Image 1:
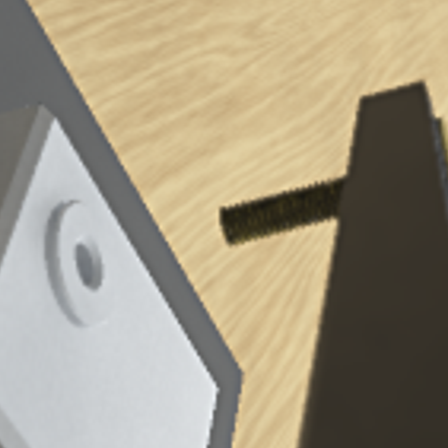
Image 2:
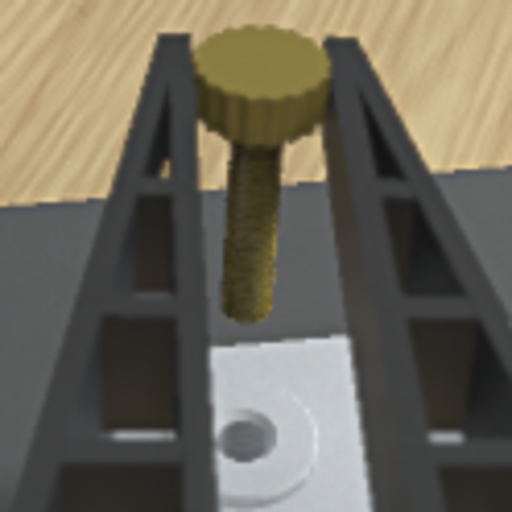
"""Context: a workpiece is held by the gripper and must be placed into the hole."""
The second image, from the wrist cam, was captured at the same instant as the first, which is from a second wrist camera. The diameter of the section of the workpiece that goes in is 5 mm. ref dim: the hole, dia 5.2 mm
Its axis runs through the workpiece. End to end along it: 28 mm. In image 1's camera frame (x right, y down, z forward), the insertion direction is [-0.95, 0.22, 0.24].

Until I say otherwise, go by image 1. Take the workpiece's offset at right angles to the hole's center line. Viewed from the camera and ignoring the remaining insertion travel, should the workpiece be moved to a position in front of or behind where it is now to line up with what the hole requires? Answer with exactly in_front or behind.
in_front
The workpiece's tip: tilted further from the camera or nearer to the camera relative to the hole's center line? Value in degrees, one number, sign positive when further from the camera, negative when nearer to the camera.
-6.9
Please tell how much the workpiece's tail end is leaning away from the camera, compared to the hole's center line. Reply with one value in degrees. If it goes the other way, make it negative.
+6.9
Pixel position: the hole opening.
(89,262)
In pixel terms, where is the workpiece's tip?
(225,227)
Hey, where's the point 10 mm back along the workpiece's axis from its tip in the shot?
(307,205)
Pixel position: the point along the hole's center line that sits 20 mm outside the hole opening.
(245,229)
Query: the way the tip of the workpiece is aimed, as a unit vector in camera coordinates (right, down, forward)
[-0.96, 0.26, 0.12]
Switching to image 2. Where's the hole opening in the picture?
(242,435)
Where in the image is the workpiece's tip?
(245,308)
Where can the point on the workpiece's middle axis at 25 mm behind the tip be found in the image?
(260,87)
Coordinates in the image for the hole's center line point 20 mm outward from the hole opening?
(247,297)
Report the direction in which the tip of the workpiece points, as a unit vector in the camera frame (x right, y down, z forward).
[-0.04, 0.86, 0.52]
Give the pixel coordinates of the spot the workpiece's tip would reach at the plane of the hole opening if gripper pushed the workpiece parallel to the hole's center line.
(241,426)
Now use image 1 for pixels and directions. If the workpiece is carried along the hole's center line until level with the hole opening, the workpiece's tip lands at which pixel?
(91,256)
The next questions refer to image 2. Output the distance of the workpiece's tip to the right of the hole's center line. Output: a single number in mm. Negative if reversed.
0
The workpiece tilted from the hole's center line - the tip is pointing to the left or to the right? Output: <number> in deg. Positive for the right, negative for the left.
-1.3
